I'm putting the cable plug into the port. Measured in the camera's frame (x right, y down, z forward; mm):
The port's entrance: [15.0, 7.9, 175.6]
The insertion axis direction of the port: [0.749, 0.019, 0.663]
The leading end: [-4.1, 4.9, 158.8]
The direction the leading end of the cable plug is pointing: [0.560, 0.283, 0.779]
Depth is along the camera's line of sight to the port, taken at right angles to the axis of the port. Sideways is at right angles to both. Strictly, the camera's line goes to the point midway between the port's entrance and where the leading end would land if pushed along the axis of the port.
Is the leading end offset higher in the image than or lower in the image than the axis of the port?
Higher
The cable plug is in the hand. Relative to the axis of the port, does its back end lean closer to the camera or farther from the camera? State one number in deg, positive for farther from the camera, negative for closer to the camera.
-13
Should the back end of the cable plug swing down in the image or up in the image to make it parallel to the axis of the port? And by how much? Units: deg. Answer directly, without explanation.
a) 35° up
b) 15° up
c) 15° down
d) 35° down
c
